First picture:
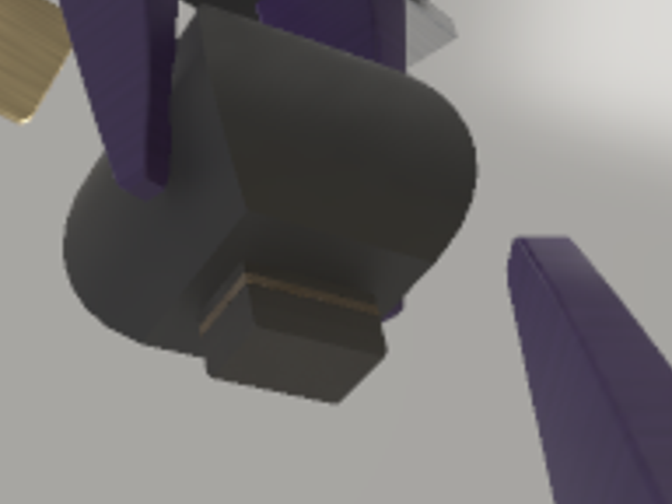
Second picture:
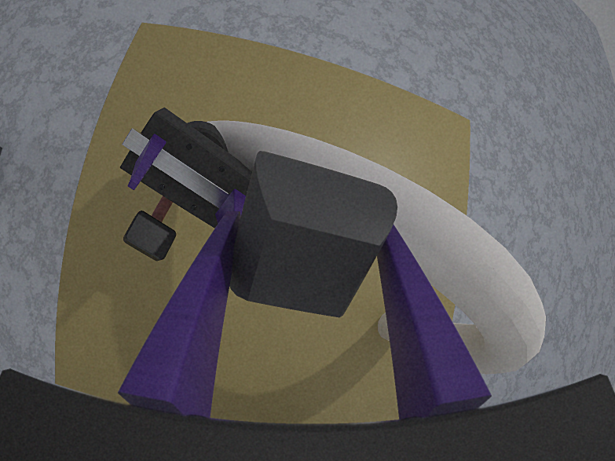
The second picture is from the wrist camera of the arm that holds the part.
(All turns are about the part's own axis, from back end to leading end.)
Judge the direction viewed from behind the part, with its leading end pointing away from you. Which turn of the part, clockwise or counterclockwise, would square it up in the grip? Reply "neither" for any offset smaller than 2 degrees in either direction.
Counterclockwise
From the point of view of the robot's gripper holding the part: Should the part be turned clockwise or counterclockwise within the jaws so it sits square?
Counterclockwise
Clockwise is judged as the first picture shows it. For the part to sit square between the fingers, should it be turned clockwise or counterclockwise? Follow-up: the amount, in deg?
17 degrees clockwise
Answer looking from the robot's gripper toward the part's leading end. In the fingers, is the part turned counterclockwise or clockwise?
Clockwise
